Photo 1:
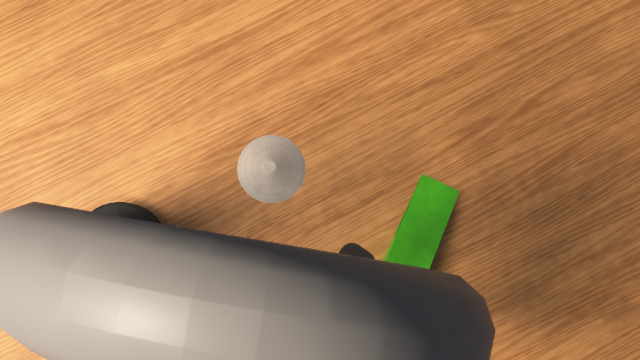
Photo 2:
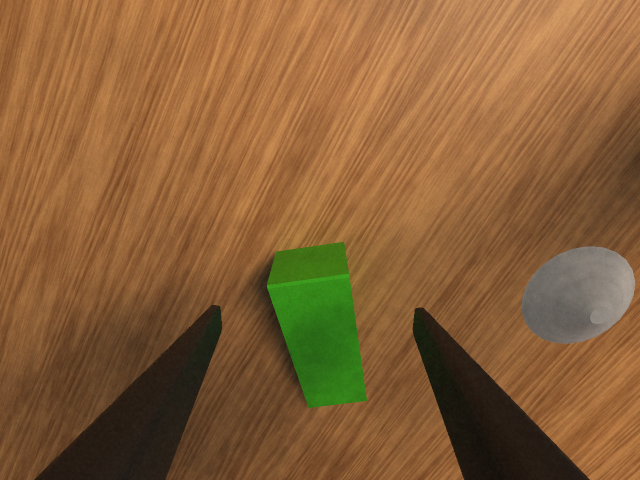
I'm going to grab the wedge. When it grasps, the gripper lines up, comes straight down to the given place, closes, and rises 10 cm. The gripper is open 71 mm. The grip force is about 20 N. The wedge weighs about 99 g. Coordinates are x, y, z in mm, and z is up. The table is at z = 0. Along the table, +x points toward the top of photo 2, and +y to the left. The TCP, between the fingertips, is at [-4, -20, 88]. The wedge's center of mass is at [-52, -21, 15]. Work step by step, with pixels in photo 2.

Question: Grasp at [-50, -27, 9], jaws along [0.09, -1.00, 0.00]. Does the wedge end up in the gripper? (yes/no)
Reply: Open fingertips: [271, 318] and [389, 309]
Their height above the table: 9 mm
Way in: clear.
The fingers overlap it by 22 mm from their tips.
Width at the pads: 41 mm
Once gripped, the pads press on it head-on.
Weight: about 99 g
Center of mass: [320, 320], 1 mm horizontally from the middle of where it's gripped
The pads can hold that.
Answer: yes
